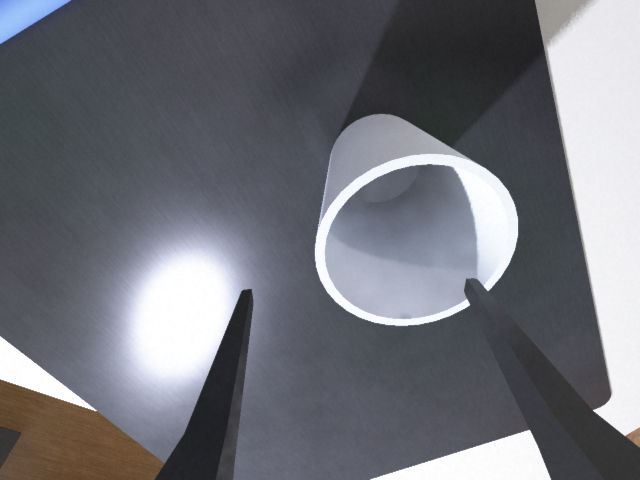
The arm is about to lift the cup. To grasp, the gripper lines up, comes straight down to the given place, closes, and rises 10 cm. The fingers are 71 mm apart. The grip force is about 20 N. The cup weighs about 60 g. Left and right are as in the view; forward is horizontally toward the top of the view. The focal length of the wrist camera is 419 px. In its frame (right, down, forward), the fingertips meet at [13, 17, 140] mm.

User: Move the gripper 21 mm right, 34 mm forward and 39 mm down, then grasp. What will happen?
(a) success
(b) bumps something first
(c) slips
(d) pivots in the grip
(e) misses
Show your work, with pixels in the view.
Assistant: Open fingertips: [312, 153] and [502, 145]
Their height above the table: 67 mm
Way in: clear.
The fingers overlap it by 21 mm from their tips.
They meet a corner or a slope.
That's too steep for friction to hold.
Answer: c

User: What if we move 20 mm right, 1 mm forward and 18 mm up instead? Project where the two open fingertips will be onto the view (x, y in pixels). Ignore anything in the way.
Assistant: [313, 329] and [550, 317]

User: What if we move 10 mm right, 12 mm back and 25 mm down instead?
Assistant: [286, 276] and [463, 267]
